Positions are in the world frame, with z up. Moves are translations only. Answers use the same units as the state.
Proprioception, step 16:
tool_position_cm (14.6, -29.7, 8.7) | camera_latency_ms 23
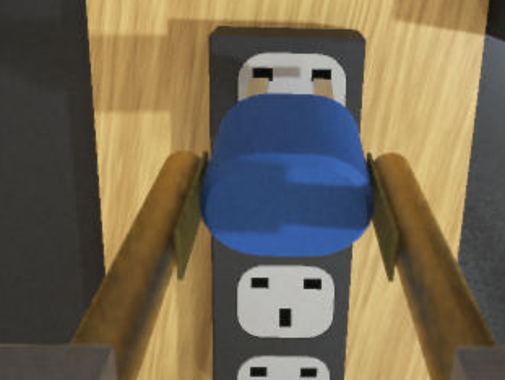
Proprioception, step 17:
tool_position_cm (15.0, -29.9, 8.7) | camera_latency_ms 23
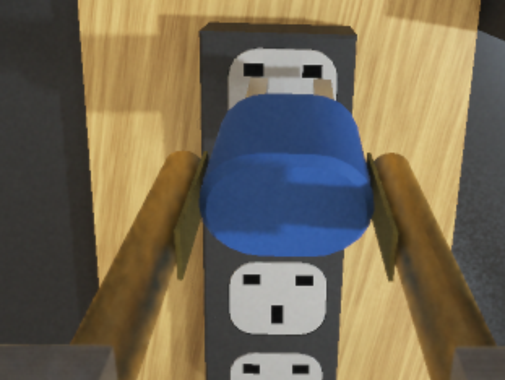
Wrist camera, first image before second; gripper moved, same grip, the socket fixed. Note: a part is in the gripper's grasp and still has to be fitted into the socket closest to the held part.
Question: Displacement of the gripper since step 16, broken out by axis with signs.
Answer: (0.4, -0.2, 0.0)
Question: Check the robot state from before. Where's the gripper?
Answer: (15.0, -29.9, 8.7)
